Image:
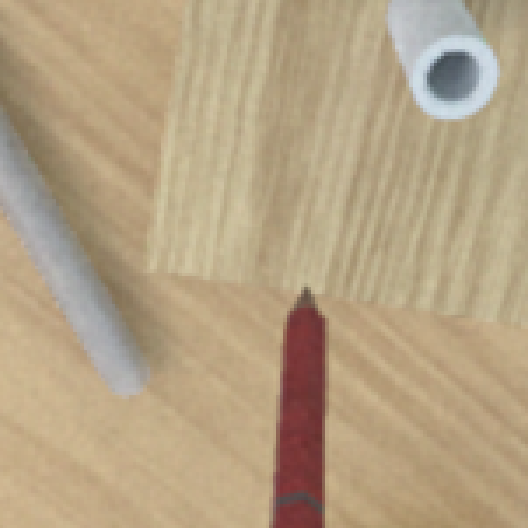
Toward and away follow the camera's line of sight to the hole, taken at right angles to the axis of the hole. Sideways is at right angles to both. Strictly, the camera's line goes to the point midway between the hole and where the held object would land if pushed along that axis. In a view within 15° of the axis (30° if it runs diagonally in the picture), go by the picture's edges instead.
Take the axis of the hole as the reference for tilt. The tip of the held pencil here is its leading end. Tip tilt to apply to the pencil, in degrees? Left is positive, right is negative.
+3.2°
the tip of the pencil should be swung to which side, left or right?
left
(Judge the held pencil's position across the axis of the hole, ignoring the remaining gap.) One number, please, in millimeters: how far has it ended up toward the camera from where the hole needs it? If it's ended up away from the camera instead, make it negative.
-27.4 mm
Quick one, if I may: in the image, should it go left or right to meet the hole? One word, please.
right
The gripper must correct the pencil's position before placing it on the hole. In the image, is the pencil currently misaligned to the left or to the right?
To the left
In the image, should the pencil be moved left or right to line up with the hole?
Right
